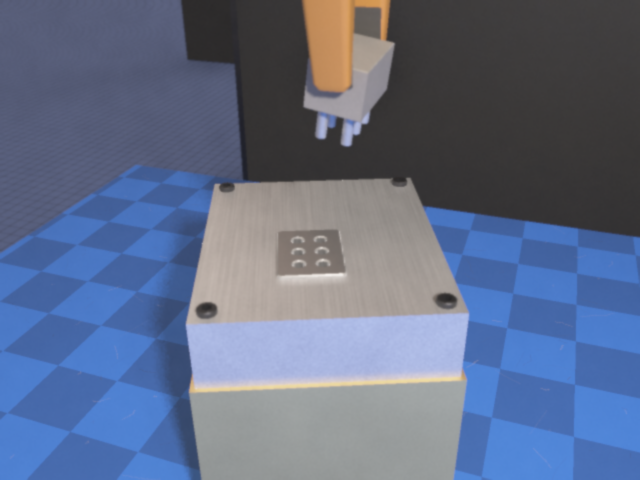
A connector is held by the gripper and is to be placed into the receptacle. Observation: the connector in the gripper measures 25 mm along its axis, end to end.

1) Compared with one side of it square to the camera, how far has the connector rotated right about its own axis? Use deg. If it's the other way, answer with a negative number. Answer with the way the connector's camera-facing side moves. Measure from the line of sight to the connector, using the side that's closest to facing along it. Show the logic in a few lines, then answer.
Across its leading end, its midline runs from [326, 124] to [358, 132]
Square to the camera, that would run from [325, 126] to [359, 130]
So it's rolled about 16° left
So: -16
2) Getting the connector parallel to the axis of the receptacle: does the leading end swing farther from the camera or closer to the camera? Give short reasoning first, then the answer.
Leading end at [342, 128]
20 mm back along its center line: [351, 65]
If it were straight, that would be at [343, 61]
The difference has a component of 2.6 px closer to the camera
At about 0.9 px/mm, that's 2.6 / 0.9 = 2.9 mm
Its upper end leans asin(2.9 / 20) = 8° that way, so its leading end points farther from the camera
So: Closer
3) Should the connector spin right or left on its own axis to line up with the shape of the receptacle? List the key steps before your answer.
Across its leading end, its midline runs from [326, 124] to [358, 132]
Matched to the receptacle, that would run from [325, 127] to [359, 129]
So it's rolled about 24° left
So: Right
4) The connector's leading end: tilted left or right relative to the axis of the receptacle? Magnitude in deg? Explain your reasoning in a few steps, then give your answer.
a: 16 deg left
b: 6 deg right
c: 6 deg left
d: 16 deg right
Leading end at [342, 128]
20 mm back along its center line: [351, 65]
If it were straight, that would be at [343, 61]
The difference has a component of 7.8 px right
At about 3.51 px/mm, that's 7.8 / 3.51 = 2.2 mm
Its upper end leans asin(2.2 / 20) = 6° that way, so its leading end points left
So: c
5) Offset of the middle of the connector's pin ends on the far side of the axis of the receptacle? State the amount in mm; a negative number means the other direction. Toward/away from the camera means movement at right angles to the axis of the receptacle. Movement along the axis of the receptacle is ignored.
-2.5
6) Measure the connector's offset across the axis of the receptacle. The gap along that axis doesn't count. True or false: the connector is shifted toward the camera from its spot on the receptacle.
True
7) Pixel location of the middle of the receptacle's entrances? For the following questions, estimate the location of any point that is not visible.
[310, 251]
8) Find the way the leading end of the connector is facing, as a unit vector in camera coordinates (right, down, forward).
[-0.10, 0.79, 0.61]
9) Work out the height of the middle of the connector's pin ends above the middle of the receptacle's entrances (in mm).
44.5
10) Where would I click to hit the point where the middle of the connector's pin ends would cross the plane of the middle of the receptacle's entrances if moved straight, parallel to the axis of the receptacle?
[341, 254]
